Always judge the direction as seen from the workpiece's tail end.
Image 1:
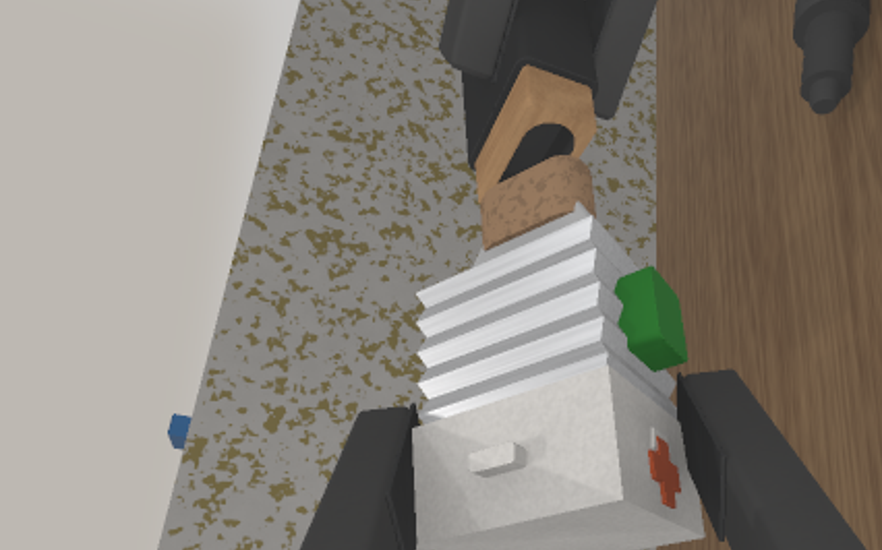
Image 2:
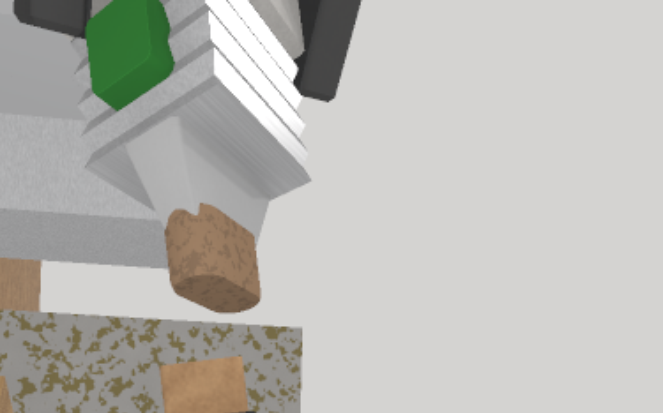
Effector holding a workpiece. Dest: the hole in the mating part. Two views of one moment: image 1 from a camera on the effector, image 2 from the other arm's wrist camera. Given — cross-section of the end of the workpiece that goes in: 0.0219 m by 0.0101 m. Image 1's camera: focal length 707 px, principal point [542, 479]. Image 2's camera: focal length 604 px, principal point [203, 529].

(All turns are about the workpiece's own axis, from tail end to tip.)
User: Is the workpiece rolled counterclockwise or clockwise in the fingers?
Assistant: Counterclockwise
